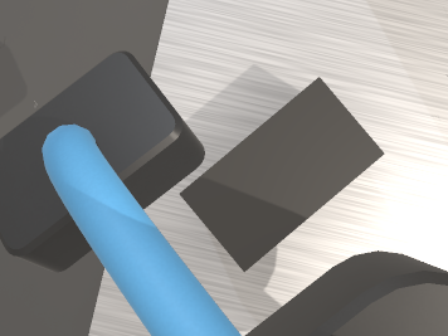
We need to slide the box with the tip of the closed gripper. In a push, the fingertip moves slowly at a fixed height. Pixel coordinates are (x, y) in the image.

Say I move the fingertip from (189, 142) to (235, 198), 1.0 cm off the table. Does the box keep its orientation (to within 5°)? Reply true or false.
false
